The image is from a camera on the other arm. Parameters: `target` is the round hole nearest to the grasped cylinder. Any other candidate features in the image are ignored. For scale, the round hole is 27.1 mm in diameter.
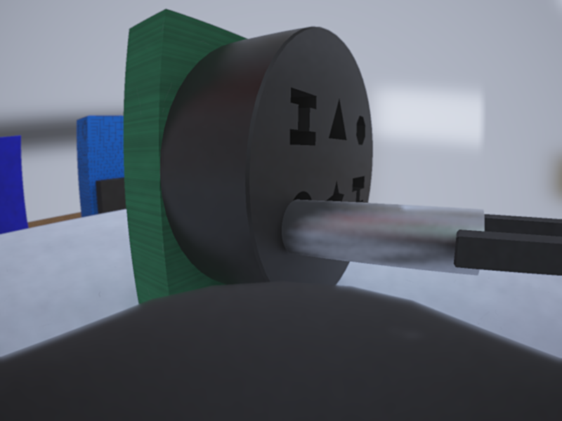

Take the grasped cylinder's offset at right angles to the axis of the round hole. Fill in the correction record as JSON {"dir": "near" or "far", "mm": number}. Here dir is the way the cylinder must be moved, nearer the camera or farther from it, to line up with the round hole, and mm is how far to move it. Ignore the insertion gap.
{"dir": "far", "mm": 5.9}
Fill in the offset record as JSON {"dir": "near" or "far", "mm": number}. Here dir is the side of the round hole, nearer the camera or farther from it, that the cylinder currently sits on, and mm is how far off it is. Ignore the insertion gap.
{"dir": "near", "mm": 5.9}
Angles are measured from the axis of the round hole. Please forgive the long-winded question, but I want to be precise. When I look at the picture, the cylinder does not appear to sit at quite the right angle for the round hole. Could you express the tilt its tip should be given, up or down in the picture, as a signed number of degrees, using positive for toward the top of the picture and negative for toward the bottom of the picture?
+4.1°
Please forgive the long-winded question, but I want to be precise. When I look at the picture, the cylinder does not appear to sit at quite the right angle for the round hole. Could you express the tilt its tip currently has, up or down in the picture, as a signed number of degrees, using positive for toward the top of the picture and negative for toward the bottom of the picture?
-4.1°
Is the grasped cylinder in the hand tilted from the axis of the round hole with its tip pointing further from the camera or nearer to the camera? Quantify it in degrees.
1.3° further
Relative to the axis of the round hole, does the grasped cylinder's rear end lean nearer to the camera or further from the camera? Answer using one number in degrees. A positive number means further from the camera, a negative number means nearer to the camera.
-1.3
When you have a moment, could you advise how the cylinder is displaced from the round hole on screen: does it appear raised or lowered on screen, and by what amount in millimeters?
Lowered, 4.9 mm
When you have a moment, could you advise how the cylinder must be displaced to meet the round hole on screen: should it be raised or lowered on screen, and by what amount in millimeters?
Raised, 4.9 mm
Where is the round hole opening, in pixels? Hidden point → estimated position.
(301, 217)
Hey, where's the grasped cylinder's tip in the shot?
(296, 226)
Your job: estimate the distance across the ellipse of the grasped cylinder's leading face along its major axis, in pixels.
54
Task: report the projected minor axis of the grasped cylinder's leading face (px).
27
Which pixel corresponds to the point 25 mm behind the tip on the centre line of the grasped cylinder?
(344, 231)
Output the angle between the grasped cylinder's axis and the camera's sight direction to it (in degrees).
60.5
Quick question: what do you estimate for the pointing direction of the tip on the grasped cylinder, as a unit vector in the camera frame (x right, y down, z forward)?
[-0.85, -0.06, 0.52]
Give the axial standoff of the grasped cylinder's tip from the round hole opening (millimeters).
1.1
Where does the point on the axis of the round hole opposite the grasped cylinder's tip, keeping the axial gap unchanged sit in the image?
(303, 218)
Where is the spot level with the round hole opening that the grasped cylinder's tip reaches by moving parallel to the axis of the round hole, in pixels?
(294, 226)
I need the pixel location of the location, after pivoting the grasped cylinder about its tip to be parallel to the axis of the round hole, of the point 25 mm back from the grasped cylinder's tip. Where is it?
(344, 235)
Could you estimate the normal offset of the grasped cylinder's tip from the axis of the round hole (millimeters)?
7.6
